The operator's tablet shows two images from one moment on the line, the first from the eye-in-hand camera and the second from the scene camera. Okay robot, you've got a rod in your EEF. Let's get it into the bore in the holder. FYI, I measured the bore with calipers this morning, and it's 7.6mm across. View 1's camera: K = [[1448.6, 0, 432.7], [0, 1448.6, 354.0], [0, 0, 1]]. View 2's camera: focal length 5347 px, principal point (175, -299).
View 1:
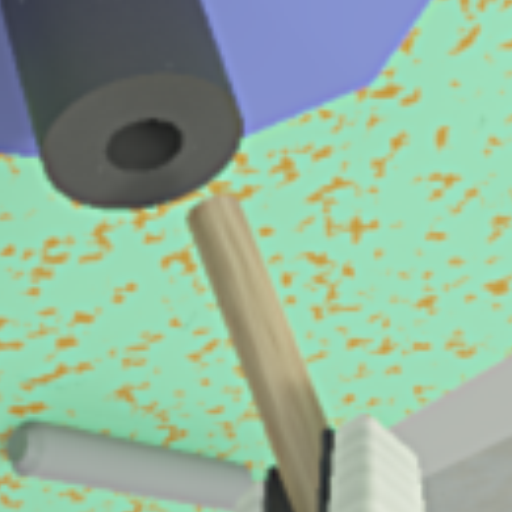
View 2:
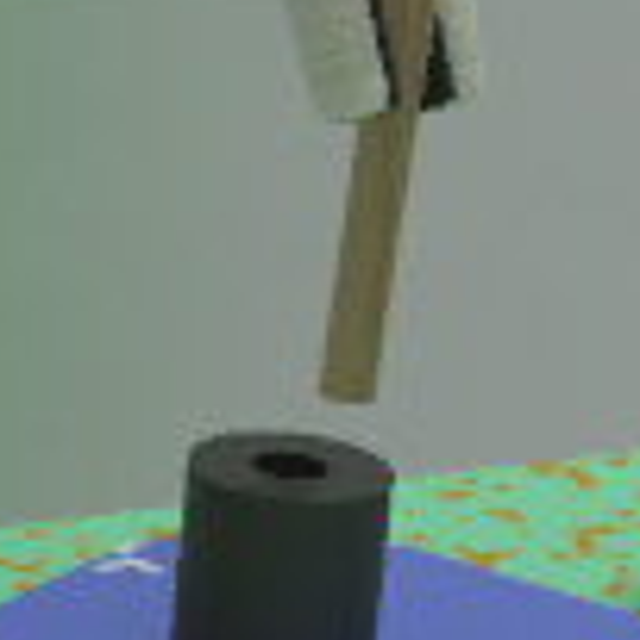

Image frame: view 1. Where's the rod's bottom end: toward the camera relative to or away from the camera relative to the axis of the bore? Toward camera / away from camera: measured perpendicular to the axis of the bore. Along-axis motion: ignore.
Away

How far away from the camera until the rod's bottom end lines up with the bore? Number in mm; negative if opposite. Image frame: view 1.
-2.3

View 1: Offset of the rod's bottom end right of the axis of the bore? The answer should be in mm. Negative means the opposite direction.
4.3

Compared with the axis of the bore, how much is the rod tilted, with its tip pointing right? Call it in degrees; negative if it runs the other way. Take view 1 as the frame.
-2

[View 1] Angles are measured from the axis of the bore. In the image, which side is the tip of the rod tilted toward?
Left
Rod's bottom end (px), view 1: (214, 213)
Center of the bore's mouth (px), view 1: (144, 146)
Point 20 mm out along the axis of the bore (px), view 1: (196, 313)
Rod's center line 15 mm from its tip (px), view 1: (263, 340)
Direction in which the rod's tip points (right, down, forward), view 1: [-0.37, -0.81, 0.46]
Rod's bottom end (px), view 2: (346, 394)
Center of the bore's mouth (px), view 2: (290, 465)
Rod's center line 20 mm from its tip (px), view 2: (376, 194)
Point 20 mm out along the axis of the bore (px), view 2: (311, 266)
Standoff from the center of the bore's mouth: 8.3 mm
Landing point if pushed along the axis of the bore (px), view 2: (338, 477)
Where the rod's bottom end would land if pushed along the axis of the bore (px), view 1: (192, 148)

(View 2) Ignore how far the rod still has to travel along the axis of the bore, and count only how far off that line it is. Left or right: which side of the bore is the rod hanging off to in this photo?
right

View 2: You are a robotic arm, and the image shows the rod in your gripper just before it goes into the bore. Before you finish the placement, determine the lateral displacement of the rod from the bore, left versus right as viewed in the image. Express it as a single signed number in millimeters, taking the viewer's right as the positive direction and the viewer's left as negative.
+4.5 mm
